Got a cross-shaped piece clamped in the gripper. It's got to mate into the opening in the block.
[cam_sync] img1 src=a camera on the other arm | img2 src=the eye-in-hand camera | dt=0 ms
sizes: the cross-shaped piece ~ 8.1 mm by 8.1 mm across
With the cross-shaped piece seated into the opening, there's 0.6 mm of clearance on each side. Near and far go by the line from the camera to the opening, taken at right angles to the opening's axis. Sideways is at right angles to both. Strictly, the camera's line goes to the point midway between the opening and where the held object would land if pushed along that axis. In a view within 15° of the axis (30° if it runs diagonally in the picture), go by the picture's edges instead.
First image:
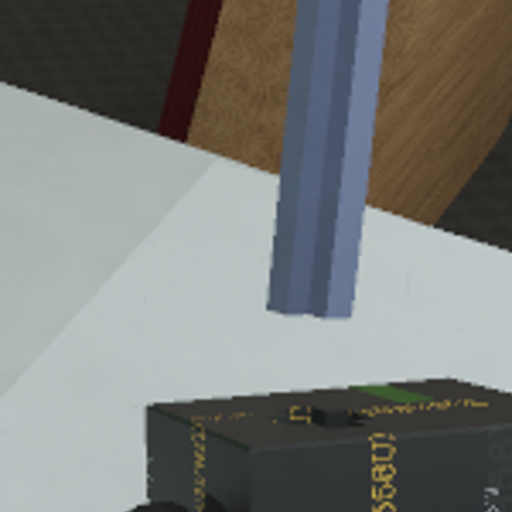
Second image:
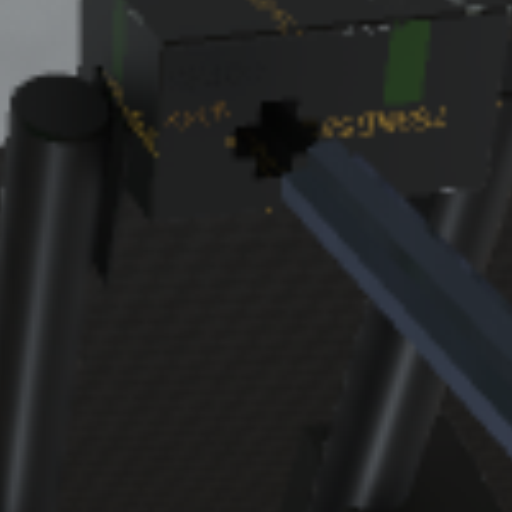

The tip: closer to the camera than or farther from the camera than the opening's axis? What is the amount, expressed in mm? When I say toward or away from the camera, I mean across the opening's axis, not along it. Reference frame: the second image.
Closer, 1.1 mm
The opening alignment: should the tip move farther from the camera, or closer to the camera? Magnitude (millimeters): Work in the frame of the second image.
Farther, 1.1 mm
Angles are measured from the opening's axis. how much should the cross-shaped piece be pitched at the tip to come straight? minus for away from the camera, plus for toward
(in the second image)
-6°
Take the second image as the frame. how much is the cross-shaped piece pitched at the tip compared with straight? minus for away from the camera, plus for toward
+6°
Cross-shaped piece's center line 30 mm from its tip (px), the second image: x=490, y=356
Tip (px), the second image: x=321, y=176
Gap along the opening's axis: 11.3 mm
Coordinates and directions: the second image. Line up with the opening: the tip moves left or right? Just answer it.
Left
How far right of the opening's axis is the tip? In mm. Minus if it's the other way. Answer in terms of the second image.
+0.8
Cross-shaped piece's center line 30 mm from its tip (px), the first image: x=340, y=25
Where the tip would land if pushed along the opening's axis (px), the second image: x=276, y=127
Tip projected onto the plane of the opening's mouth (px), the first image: x=311, y=414
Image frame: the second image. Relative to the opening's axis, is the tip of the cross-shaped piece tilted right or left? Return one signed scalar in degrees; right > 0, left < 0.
-1
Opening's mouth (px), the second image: x=276, y=139
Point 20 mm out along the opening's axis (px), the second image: x=358, y=230
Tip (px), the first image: x=309, y=311
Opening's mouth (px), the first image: x=320, y=417
